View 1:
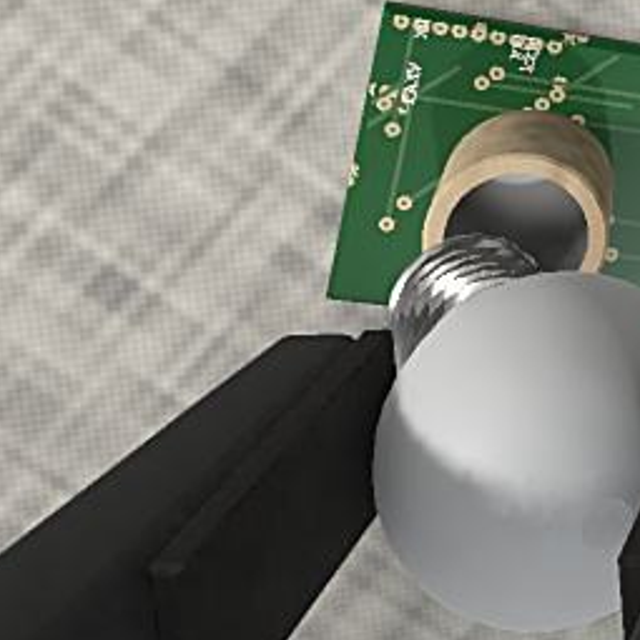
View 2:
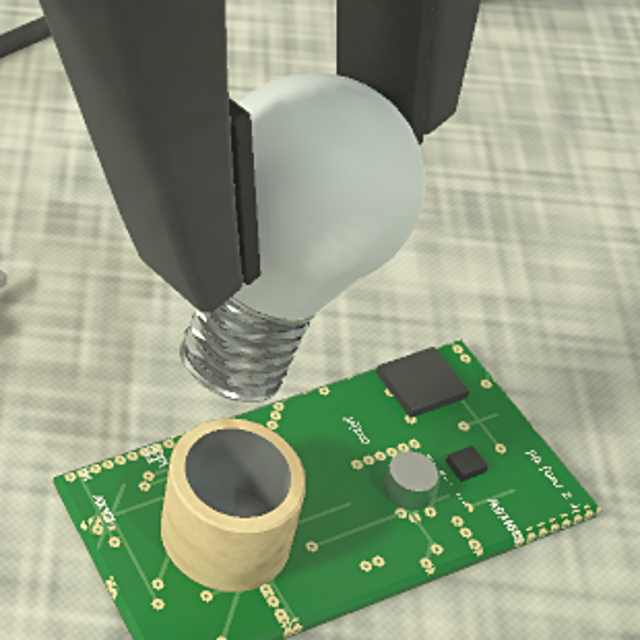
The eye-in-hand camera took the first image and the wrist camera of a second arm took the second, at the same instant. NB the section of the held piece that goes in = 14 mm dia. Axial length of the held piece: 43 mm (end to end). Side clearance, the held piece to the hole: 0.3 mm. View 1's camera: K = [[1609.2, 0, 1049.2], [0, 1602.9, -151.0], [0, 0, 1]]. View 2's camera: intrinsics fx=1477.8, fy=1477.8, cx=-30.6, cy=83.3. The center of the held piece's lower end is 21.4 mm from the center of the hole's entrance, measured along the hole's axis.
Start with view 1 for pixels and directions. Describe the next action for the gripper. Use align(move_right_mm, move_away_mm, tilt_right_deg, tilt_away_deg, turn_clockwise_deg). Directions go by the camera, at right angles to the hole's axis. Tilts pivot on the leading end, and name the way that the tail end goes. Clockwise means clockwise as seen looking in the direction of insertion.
align(3.2, 2.0, -18, 6, 0)
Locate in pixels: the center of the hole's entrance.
(516, 239)
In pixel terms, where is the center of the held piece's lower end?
(464, 303)
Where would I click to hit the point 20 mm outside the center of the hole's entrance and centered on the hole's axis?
(496, 323)
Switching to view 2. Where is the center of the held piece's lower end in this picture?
(228, 368)
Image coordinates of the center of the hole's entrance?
(237, 471)
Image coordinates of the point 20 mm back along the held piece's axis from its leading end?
(284, 245)
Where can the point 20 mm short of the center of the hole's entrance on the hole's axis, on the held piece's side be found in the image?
(256, 380)
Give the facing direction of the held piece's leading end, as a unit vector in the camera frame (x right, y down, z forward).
[-0.26, 0.85, 0.46]
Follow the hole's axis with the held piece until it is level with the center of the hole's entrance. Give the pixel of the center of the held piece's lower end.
(210, 466)
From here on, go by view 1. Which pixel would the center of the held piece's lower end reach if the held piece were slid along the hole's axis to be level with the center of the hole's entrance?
(489, 216)
